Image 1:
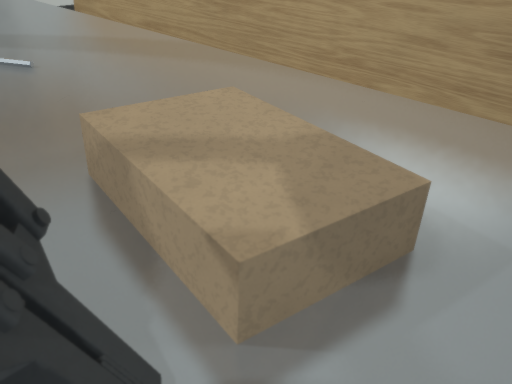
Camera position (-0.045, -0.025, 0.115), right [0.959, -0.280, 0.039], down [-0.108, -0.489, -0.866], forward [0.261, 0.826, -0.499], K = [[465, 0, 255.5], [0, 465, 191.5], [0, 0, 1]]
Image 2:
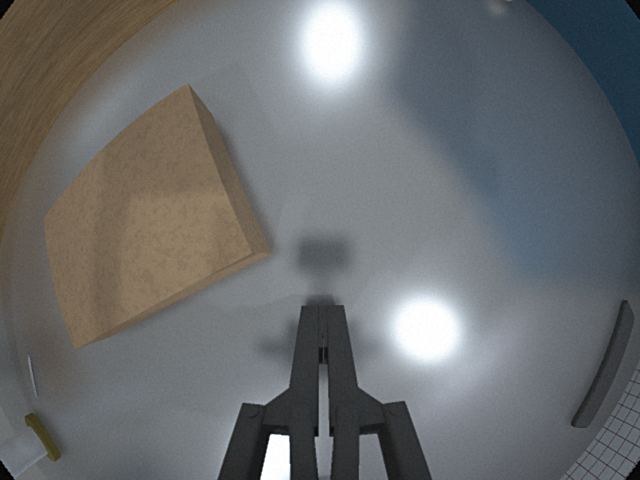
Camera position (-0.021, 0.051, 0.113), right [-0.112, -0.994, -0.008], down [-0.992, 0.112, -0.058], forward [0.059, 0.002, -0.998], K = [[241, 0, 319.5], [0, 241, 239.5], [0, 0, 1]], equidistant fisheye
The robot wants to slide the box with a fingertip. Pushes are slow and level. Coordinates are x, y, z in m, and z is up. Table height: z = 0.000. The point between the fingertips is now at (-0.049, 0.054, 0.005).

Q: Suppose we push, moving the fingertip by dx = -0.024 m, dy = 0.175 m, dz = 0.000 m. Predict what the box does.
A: It slides along with almost no turn.

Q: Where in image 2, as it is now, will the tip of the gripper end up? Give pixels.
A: (87, 346)
